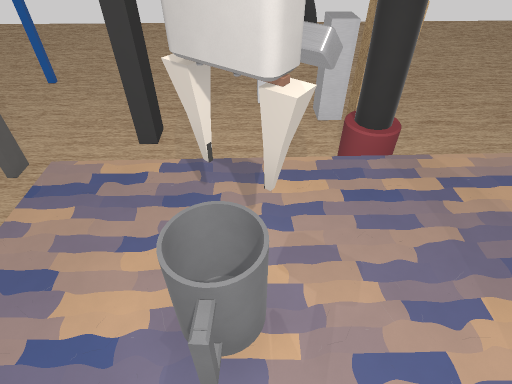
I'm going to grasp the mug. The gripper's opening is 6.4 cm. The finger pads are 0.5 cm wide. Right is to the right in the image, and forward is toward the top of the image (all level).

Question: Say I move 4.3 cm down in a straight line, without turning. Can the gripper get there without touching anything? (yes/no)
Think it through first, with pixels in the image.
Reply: Path of the gripper's tip: [237, 173] to [238, 207]
Height above the table: 9.2 cm to 4.9 cm
Nothing is in the way.
Answer: yes
